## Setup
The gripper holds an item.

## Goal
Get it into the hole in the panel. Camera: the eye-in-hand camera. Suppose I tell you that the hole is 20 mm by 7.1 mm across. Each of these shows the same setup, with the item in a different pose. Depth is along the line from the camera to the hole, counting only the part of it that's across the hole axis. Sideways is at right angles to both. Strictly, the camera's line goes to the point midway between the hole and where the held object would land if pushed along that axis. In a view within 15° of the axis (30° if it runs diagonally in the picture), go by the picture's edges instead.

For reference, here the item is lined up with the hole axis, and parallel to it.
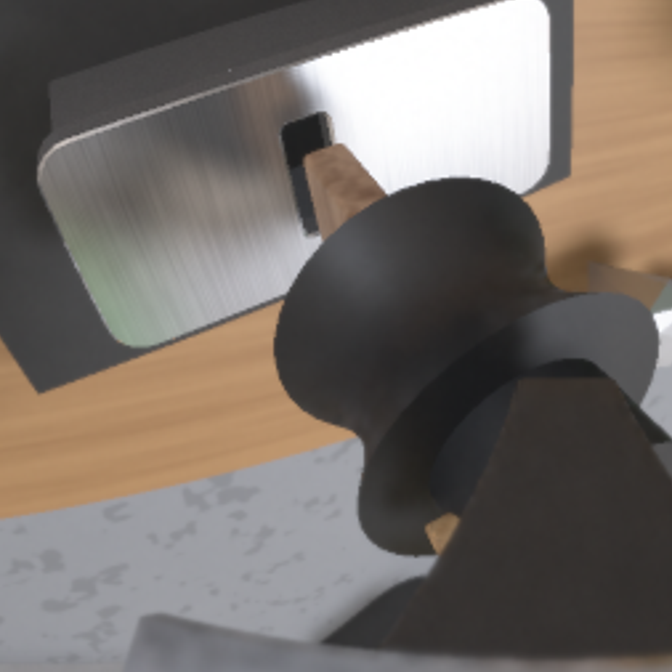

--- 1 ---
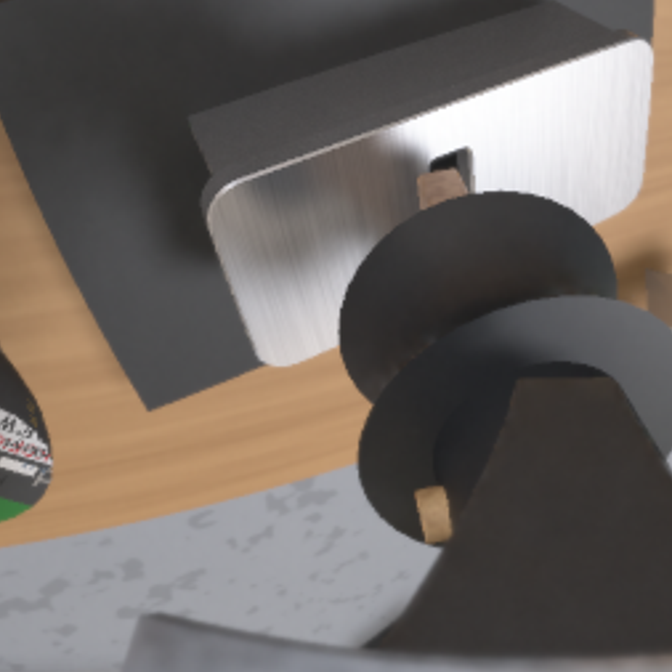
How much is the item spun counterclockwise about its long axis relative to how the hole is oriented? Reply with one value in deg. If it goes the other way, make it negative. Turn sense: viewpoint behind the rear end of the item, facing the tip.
-3
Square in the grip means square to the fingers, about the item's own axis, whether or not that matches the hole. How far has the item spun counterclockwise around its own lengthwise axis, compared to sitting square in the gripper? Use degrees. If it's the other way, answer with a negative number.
-2
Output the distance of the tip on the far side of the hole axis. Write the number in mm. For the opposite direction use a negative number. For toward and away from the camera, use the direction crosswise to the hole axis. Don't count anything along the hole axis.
-4

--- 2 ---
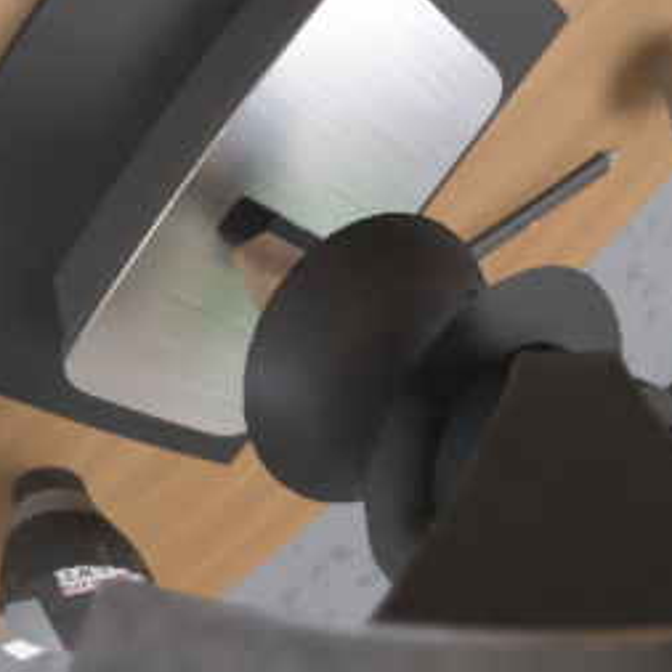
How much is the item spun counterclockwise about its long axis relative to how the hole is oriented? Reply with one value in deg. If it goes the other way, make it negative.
-37
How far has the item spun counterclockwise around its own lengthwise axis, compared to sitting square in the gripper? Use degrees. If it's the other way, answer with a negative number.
-2

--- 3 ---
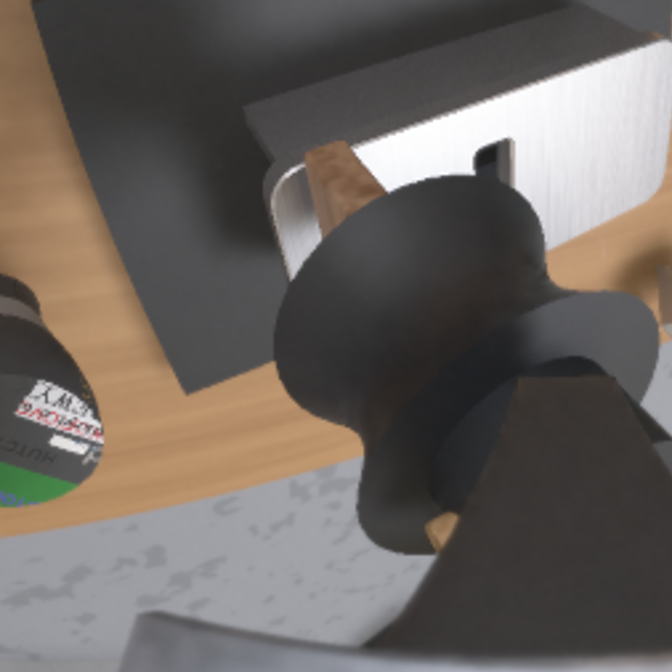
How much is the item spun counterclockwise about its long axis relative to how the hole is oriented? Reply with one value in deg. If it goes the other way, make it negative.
1
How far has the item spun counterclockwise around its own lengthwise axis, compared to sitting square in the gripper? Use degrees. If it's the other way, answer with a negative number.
0
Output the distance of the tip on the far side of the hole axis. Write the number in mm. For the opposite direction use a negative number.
-27

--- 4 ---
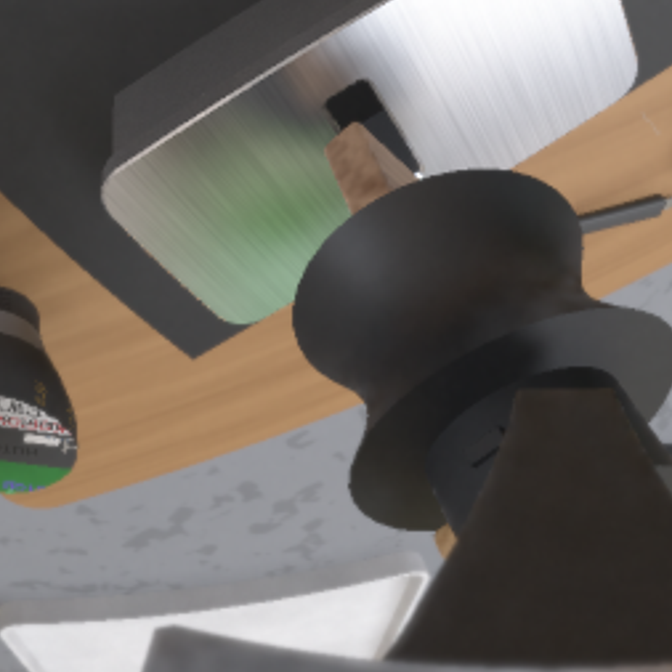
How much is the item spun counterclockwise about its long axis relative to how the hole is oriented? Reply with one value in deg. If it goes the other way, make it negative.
11
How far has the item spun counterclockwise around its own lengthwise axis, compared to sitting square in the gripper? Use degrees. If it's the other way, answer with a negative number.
31
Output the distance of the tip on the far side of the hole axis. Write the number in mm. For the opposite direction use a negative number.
1

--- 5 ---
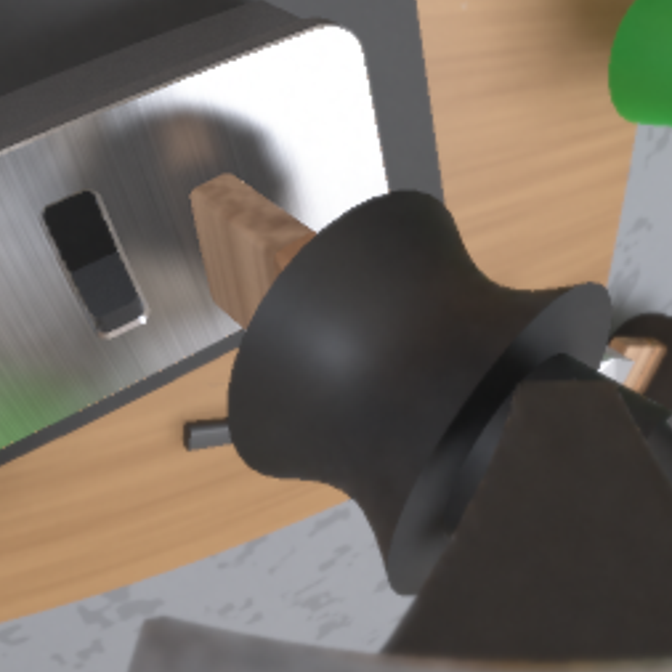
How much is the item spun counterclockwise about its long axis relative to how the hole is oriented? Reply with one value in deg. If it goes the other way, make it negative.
-5
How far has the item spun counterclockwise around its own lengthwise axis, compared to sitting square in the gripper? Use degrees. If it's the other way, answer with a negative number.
-6
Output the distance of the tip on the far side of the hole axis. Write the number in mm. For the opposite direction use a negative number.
5
